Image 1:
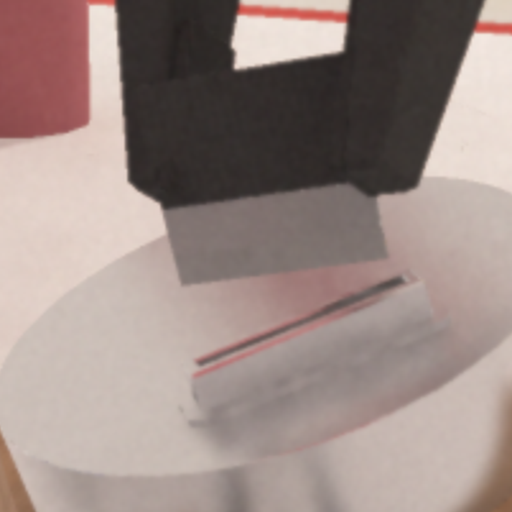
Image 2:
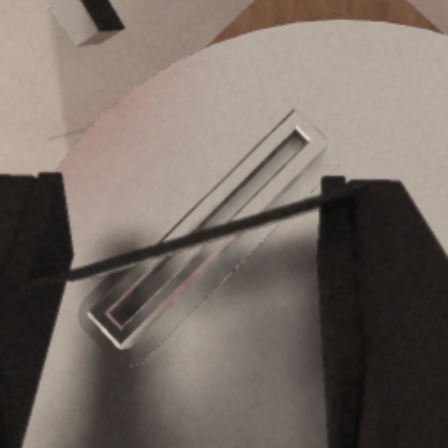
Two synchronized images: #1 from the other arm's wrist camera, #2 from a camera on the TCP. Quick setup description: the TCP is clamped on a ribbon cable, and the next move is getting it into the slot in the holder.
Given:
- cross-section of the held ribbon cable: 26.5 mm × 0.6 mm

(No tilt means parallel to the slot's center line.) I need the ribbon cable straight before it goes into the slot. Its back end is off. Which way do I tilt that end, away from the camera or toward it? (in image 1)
Toward the camera.
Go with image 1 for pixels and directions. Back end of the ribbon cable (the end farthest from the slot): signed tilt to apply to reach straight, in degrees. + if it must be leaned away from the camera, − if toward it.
-4°
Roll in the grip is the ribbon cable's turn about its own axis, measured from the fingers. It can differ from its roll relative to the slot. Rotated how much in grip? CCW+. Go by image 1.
+17°
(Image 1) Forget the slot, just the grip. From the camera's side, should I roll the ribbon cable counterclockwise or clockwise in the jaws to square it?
clockwise
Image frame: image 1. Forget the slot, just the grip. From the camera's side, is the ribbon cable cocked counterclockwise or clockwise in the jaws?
counterclockwise
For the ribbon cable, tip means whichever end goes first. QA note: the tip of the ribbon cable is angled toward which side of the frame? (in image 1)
Left
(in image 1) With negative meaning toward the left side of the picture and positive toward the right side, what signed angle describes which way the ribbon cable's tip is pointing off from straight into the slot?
-4°
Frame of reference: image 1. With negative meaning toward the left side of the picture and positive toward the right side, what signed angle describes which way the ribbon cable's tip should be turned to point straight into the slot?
+4°
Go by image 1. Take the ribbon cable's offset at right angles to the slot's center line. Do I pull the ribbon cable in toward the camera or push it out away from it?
Pull it in toward the camera, 2 mm.
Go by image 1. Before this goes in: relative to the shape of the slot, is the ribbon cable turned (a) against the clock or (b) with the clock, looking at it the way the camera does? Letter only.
b
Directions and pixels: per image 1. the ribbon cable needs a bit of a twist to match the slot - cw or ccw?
ccw
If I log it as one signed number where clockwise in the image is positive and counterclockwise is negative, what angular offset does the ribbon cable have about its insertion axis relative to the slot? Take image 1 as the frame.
29°
